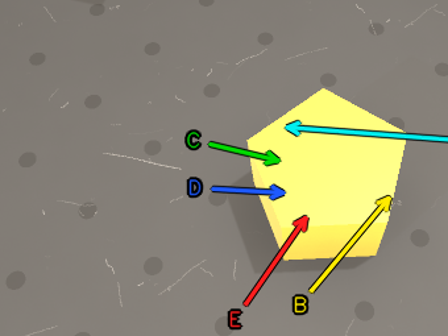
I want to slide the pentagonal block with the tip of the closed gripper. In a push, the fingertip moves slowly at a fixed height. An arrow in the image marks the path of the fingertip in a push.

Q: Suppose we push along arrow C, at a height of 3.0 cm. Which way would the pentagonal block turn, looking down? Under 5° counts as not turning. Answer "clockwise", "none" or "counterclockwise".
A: none
